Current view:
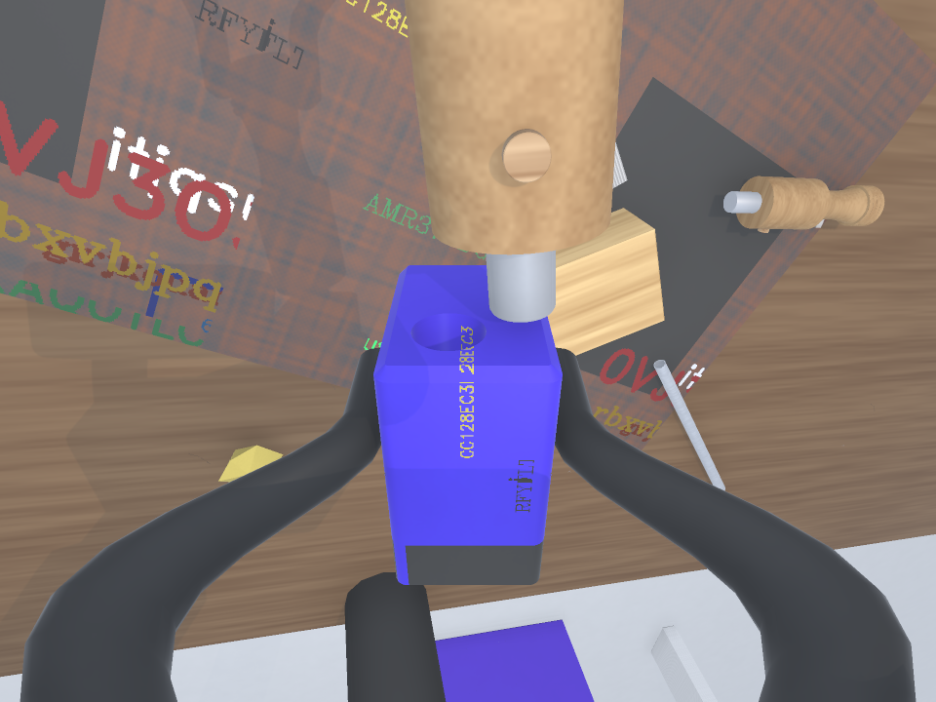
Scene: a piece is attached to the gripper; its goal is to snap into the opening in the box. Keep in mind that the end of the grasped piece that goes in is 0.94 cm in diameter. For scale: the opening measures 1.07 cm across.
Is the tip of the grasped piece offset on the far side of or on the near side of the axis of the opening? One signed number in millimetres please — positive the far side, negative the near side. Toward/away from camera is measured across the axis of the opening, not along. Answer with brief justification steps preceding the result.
Tip at [522, 307], opening at [448, 331]
Gap along the axis ≈ 2.7 mm
Pushed straight in, it lands at [521, 323]
Its miss has a component of 9.2 px to the far side
Scale that way ≈ 3.44 px/mm
Offset = 9.2 / 3.44 = 2.7 mm
So: +2.7

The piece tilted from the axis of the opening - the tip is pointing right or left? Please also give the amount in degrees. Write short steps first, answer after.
Tip at [522, 307]
30 mm back along its center line: [515, 73]
If it were straight, that would be at [536, 72]
The difference has a component of 21.2 px left
At about 8.8 px/mm, that's 21.2 / 8.8 = 2.4 mm
Its back end leans asin(2.4 / 30) = 5° that way, so its tip points right
So: Right, 5°

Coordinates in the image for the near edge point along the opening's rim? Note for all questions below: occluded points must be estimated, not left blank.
[446, 351]

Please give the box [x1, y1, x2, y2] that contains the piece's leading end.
[491, 293, 553, 322]

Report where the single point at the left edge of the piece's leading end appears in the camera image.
[491, 308]

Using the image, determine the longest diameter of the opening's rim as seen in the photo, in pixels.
75 px

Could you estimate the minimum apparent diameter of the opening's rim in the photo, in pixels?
38 px

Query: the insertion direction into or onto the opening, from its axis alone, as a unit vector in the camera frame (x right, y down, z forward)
[0.00, 0.85, 0.53]

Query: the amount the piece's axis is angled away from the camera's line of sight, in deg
62°

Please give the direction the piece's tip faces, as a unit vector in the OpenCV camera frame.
[0.08, 0.85, 0.53]

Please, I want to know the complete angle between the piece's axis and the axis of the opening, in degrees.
5°
